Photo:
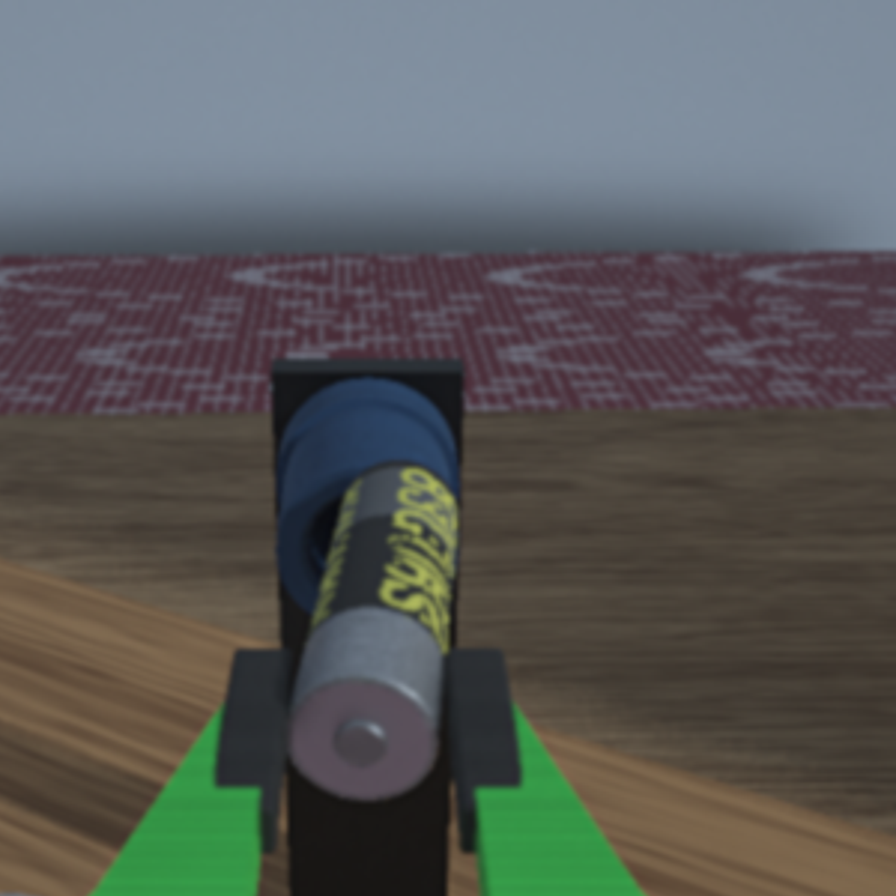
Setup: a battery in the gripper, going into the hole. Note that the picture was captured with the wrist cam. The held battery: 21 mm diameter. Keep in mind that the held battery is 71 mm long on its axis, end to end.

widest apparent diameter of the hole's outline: 121 px
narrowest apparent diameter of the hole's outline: 109 px
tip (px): (400, 511)

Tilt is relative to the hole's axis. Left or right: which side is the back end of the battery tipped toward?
Left

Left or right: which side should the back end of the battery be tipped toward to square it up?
Right
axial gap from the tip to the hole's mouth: 3.4 mm
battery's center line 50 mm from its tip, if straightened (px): (407, 648)

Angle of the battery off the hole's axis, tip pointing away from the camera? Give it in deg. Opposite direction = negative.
-2

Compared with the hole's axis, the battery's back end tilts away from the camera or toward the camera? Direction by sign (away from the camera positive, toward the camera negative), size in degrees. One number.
2

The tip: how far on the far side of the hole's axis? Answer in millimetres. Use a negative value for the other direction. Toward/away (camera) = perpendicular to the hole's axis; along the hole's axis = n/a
-9.8

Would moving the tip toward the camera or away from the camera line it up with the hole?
away
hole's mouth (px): (367, 551)
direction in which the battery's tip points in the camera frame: [0.10, -0.47, 0.88]
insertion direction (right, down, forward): [0.00, -0.44, 0.90]
